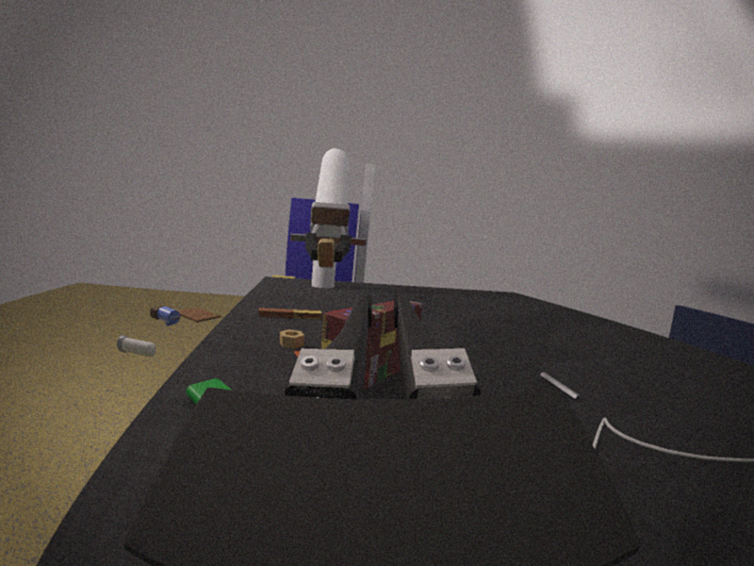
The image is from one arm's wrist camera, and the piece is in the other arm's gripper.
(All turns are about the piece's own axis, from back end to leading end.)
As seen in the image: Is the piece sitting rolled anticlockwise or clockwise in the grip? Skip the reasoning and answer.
anticlockwise

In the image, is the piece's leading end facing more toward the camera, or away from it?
toward
